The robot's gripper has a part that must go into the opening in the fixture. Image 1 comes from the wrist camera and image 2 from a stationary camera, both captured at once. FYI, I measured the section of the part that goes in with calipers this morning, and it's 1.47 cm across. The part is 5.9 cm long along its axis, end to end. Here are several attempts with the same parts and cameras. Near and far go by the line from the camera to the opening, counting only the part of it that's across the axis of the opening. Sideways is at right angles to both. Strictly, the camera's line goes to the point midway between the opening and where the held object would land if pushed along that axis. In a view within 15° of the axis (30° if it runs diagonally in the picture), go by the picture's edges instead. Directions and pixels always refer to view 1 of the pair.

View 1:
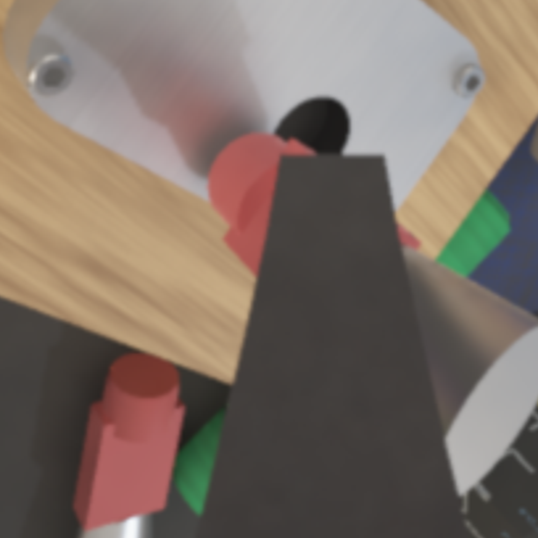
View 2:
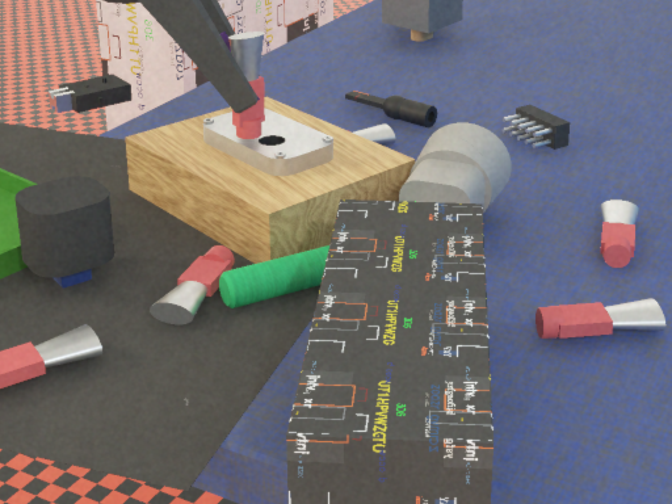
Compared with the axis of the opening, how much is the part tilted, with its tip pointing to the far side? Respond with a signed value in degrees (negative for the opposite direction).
2

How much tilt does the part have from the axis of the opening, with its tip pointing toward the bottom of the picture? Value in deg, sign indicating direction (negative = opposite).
2

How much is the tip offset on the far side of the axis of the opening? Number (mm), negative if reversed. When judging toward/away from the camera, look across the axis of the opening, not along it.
-7
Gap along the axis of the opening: 3 mm

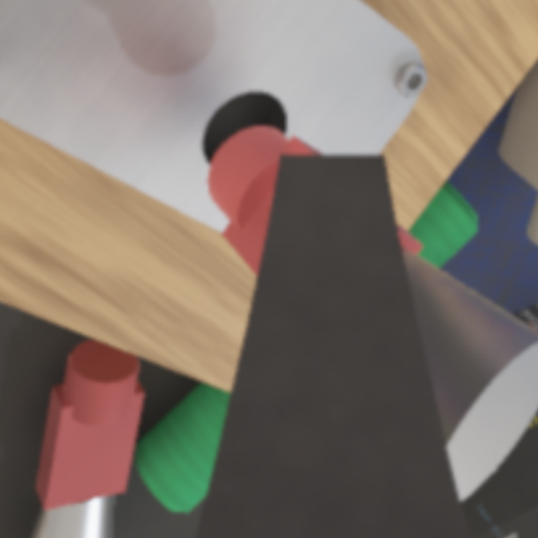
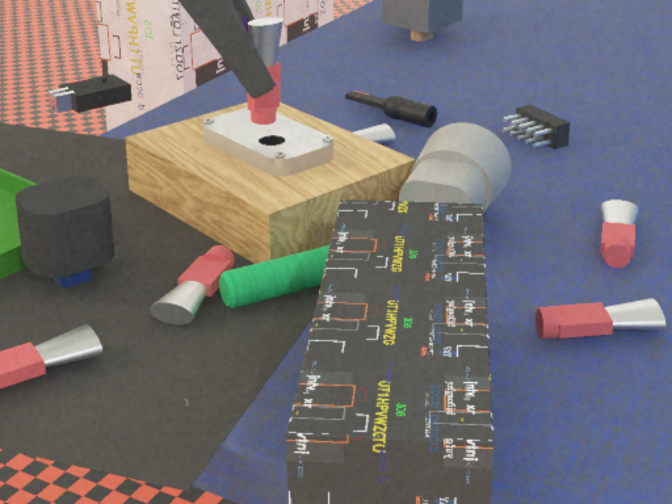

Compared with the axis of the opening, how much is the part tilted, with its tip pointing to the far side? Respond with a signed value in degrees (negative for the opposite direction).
-2

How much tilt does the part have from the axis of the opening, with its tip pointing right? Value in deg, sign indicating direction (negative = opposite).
-3

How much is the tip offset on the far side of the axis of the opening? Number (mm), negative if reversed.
-4
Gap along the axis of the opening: 12 mm

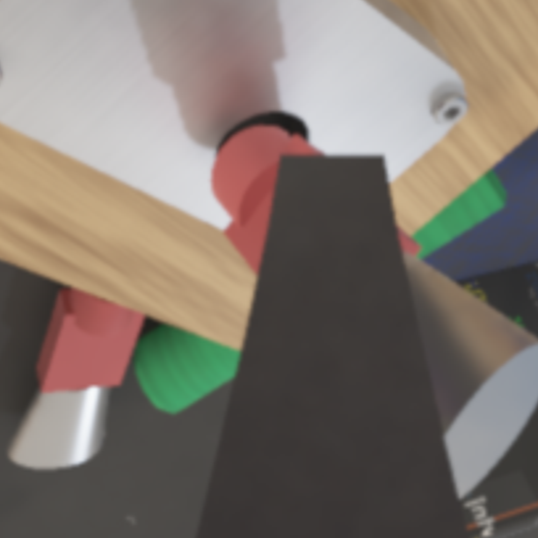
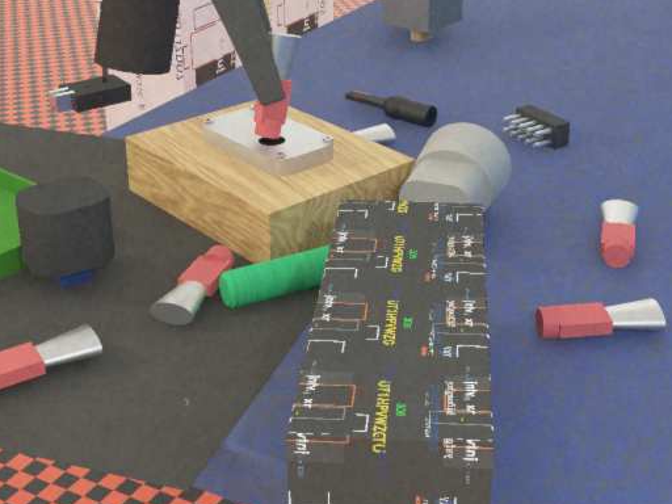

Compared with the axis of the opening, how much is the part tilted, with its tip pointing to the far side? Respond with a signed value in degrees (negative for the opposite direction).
10

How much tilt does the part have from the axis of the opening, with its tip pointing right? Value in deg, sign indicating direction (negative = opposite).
-13

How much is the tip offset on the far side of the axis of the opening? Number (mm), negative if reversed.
-1
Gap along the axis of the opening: 3 mm

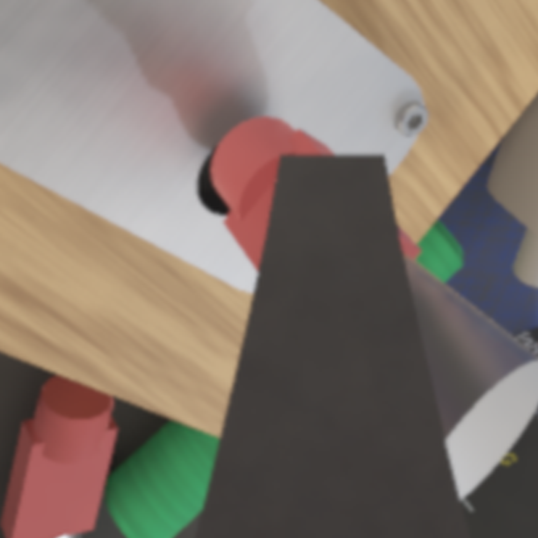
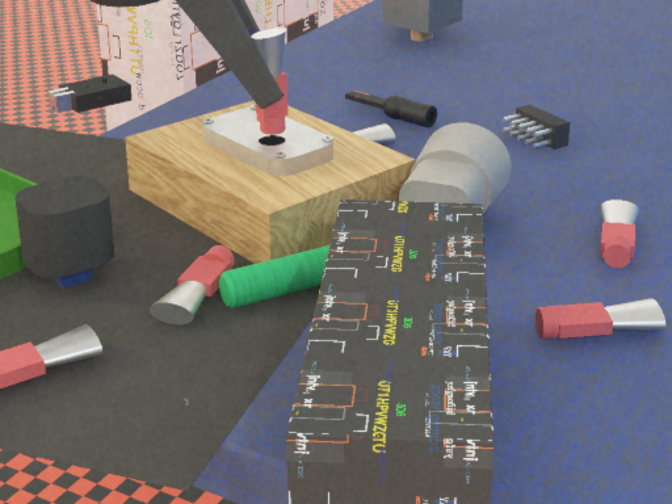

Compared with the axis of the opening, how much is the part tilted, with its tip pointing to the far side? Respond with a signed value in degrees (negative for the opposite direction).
-1

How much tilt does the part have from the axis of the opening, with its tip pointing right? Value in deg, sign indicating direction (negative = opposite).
2

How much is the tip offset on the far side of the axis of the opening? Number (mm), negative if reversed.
-5
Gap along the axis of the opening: 4 mm

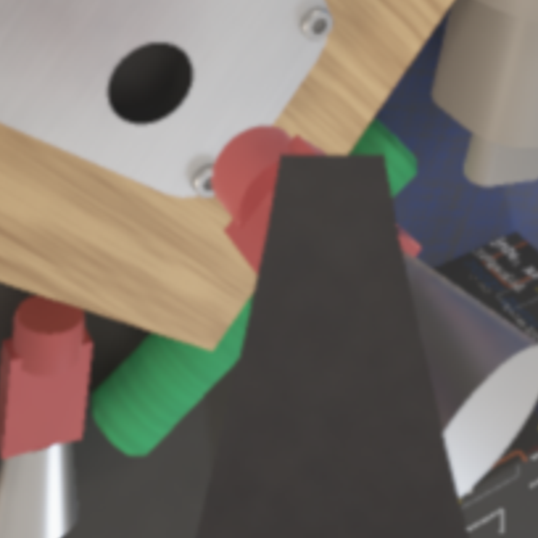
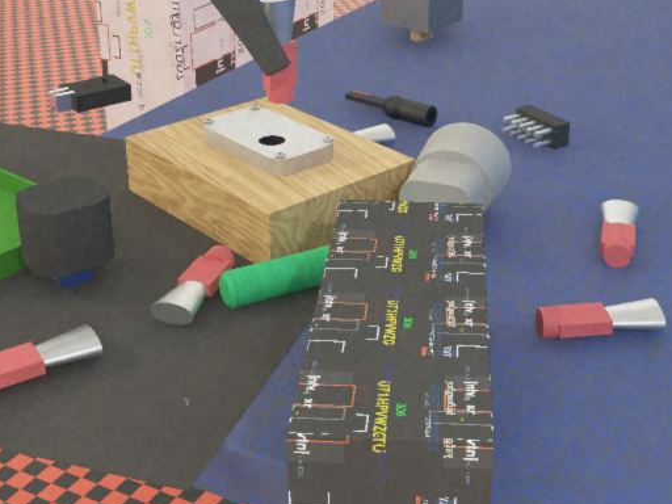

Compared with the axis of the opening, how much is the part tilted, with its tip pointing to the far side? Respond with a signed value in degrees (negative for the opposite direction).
0

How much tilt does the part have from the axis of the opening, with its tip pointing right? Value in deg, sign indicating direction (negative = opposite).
0

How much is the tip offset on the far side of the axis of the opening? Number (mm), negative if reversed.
6
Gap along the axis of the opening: 26 mm
